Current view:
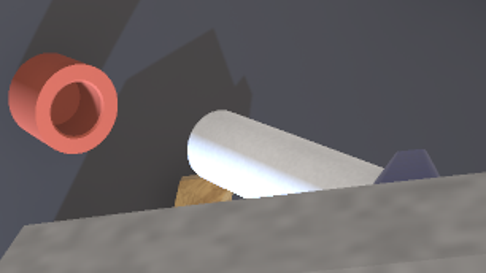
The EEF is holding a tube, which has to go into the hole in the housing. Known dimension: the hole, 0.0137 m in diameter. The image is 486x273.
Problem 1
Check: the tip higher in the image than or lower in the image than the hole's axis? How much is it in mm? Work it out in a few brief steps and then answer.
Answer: Tip at (218, 145), hole at (77, 109)
Gap along the axis ≈ 63.6 mm
Pushed straight in, it lands at (83, 87)
Its miss has a component of 22.8 px toward the top of the picture
Scale that way ≈ 4.08 px/mm
Offset = 22.8 / 4.08 = 5.6 mm
Final answer: higher, 5.6 mm
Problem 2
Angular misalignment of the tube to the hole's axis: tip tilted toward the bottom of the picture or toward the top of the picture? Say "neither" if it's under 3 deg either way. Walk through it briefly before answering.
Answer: Tip at (218, 145)
20 mm back along its center line: (281, 172)
If it were straight, that would be at (281, 172)
The difference has a component of 0.0 px toward the bottom of the picture
At about 5.96 px/mm, that's 0.0 / 5.96 = 0.0 mm
Its back end leans asin(0.0 / 20) = 0° that way
Final answer: neither
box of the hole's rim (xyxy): [52, 82, 102, 136]
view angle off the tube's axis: 35 deg
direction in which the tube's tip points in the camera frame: [-0.71, -0.30, 0.64]
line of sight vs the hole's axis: 26 deg
